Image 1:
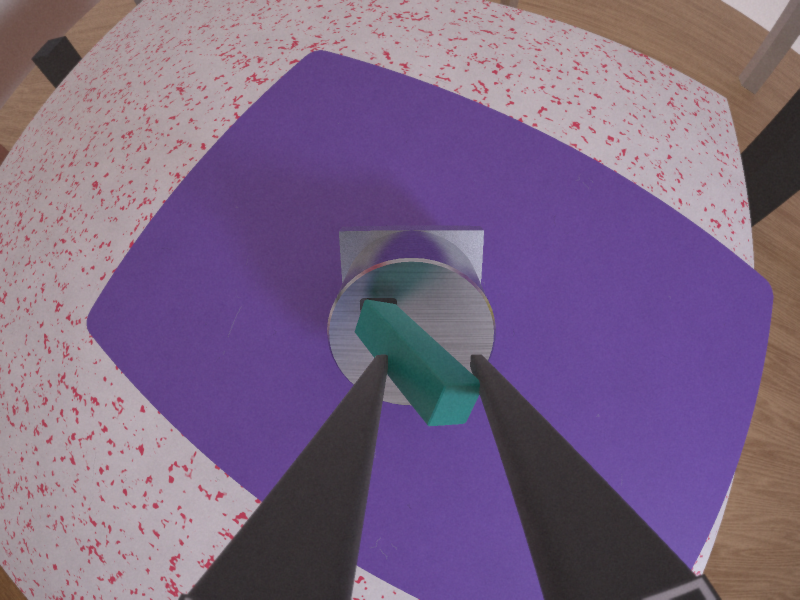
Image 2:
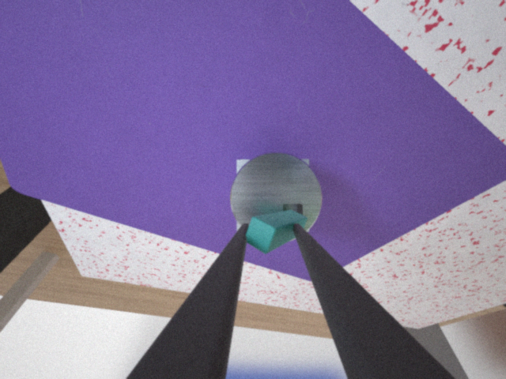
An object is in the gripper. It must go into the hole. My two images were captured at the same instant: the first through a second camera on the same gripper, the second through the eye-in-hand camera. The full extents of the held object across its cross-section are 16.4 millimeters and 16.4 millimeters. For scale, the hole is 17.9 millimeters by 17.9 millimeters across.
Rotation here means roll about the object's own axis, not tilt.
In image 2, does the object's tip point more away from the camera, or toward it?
Away

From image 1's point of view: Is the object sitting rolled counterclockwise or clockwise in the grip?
Clockwise
